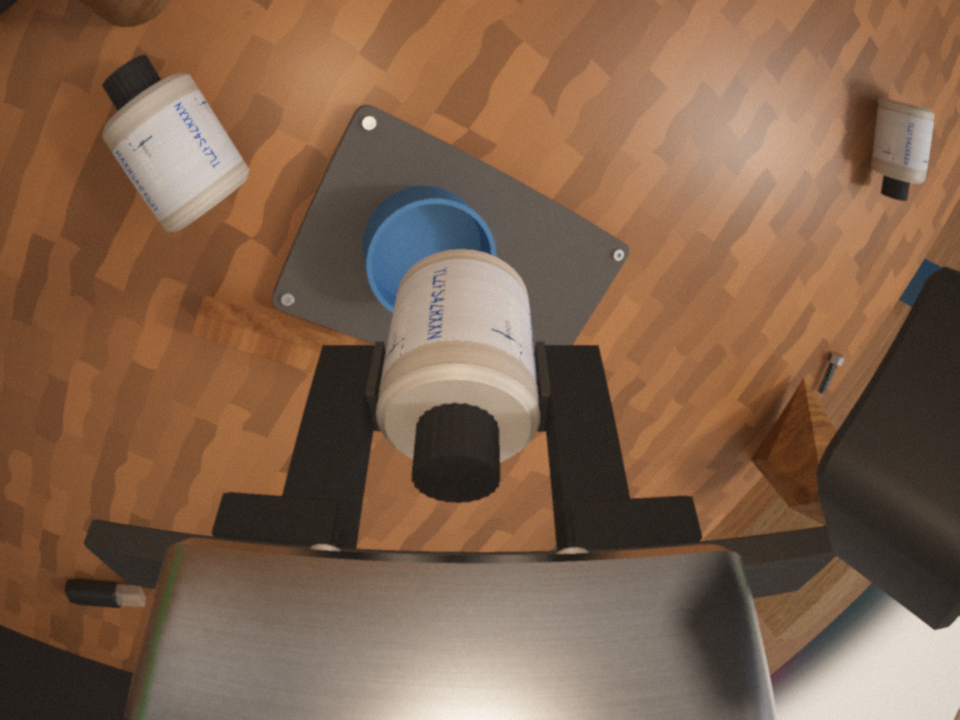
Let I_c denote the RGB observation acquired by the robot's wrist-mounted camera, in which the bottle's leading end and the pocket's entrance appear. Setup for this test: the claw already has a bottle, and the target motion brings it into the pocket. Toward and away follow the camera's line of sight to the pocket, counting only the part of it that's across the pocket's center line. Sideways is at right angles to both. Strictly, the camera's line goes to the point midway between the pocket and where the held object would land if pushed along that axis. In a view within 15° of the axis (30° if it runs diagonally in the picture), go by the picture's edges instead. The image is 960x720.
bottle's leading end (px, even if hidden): (462, 299)
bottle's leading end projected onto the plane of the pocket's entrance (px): (432, 249)
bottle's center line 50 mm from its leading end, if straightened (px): (530, 414)
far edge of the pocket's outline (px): (459, 309)

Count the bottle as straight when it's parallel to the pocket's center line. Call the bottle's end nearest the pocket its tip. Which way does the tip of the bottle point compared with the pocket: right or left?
Right

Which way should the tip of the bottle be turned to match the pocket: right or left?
Left
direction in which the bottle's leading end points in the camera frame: [0.00, -0.70, 0.71]
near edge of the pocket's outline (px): (403, 212)

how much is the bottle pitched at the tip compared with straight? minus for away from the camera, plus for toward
+7°

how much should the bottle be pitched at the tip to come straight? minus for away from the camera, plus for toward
-7°
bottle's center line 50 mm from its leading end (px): (456, 467)

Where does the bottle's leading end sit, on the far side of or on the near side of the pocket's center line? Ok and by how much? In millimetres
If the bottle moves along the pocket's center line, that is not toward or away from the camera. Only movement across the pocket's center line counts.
near side, 4.1 mm
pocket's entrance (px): (432, 263)
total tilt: 21°
